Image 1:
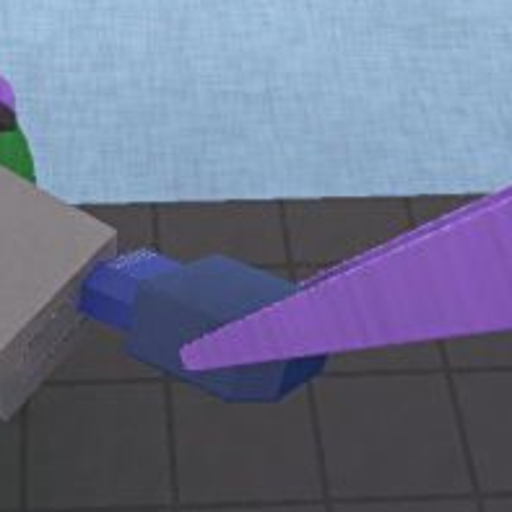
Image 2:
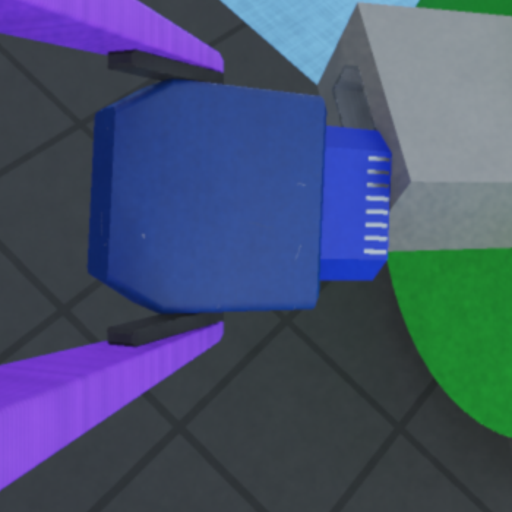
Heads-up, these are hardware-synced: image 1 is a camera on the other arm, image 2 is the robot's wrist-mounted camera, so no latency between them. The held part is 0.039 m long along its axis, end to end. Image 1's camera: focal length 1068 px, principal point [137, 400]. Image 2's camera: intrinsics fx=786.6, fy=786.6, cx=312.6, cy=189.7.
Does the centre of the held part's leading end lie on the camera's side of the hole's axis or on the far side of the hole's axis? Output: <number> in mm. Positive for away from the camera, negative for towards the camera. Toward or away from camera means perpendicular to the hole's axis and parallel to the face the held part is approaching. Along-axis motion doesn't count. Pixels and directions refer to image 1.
7
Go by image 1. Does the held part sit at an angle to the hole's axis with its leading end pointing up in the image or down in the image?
Down
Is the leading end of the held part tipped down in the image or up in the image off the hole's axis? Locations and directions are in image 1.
Down
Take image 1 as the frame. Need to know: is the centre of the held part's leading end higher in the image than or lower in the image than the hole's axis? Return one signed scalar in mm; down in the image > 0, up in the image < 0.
-12
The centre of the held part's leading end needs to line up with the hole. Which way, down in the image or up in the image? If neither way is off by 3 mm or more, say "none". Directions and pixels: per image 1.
Down
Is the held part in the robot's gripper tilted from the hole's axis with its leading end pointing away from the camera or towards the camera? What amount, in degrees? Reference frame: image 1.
Away, 6°
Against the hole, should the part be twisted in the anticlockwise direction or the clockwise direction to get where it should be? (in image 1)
anticlockwise
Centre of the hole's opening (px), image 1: [60, 326]
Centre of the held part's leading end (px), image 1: [114, 276]
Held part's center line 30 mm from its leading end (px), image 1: [262, 340]
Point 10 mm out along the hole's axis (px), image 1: [107, 355]
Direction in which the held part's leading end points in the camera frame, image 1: [-0.82, -0.40, 0.40]
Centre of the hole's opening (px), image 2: [357, 126]
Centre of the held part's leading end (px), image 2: [373, 205]
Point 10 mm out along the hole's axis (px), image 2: [295, 124]
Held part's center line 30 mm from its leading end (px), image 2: [170, 196]
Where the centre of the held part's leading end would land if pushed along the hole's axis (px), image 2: [380, 205]
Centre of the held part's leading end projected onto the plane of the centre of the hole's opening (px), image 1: [109, 273]
